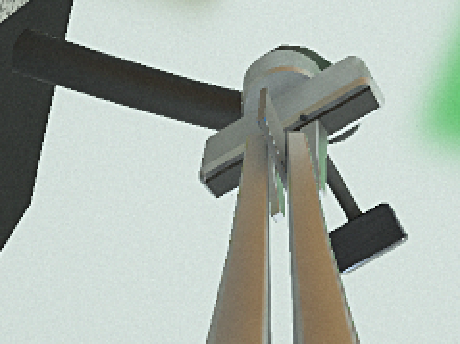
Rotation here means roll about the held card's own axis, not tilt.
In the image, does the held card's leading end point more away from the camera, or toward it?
Away
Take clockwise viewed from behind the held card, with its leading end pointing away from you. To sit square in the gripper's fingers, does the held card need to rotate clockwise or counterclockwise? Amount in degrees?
19 degrees clockwise
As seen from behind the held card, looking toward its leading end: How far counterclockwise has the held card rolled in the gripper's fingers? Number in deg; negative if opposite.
19
